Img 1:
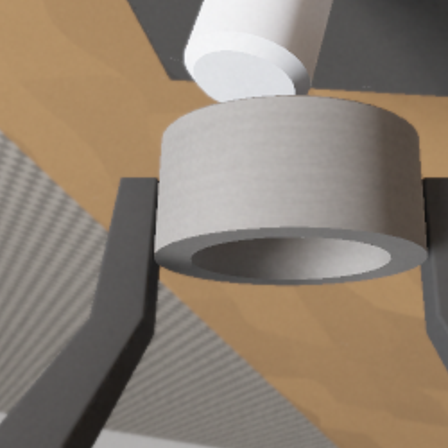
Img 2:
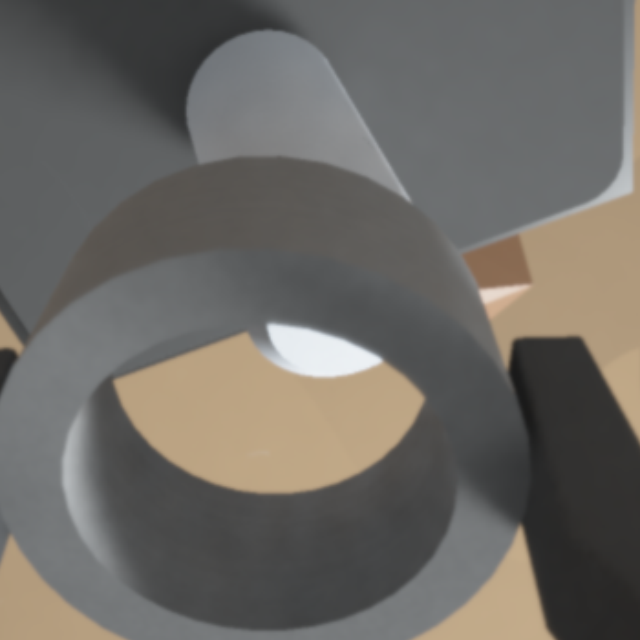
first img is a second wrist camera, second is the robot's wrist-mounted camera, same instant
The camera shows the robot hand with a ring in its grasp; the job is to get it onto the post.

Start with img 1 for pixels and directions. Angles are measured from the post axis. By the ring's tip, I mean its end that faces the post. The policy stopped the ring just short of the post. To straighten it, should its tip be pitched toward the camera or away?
Its tip should be pitched away from the camera.
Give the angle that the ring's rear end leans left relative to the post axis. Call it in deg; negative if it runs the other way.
-14
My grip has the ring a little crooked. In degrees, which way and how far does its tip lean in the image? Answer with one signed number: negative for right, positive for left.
14°
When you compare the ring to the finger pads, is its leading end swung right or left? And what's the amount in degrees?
0°
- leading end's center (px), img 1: [290, 143]
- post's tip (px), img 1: [243, 83]
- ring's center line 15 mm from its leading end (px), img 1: [291, 244]
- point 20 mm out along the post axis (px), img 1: [207, 197]
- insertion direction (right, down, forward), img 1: [0.21, -0.78, 0.58]
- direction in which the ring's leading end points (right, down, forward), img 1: [-0.01, -0.90, 0.43]
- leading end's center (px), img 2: [270, 369]
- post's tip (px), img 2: [349, 310]
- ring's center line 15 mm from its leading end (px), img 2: [261, 477]
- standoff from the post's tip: 0.80 cm
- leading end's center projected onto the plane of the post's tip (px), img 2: [253, 314]
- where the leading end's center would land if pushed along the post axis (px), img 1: [302, 99]
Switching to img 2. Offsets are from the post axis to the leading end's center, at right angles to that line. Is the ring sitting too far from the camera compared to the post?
No
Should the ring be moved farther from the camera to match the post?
Yes
